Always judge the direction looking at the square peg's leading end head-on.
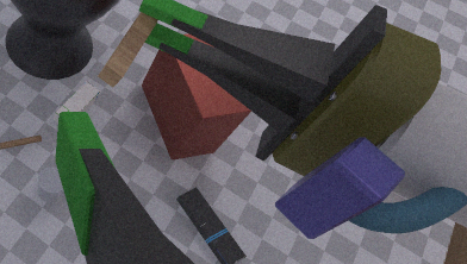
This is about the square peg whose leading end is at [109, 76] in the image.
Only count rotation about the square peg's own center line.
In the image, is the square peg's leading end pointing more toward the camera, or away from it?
Toward
